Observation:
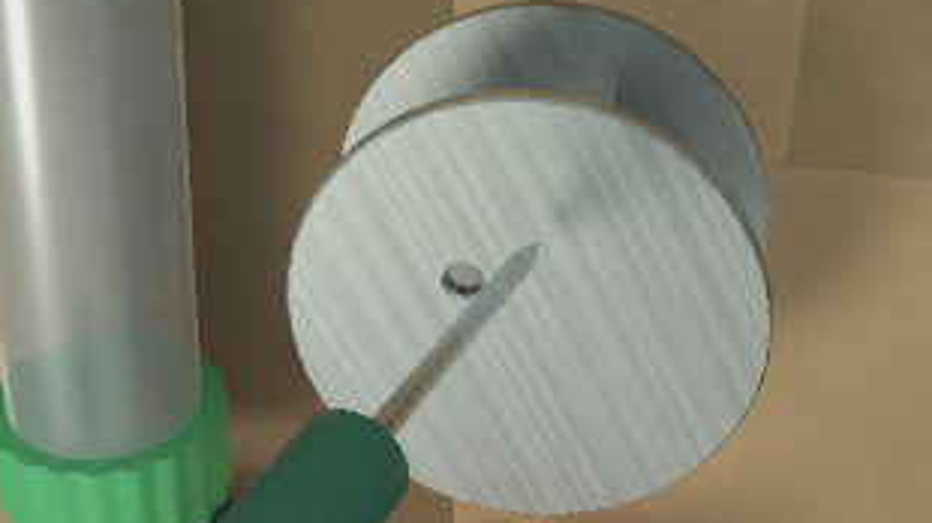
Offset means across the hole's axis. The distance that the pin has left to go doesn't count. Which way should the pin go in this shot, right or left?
It should go left.
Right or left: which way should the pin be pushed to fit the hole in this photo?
It should be pushed to the left.
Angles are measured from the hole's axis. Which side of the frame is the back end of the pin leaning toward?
Left
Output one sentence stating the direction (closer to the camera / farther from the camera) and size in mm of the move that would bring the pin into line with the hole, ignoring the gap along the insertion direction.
Move it 8.1 mm farther from the camera.
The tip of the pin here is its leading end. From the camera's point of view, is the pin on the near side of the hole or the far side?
The near side.
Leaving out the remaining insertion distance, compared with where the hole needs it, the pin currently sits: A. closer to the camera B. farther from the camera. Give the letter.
A
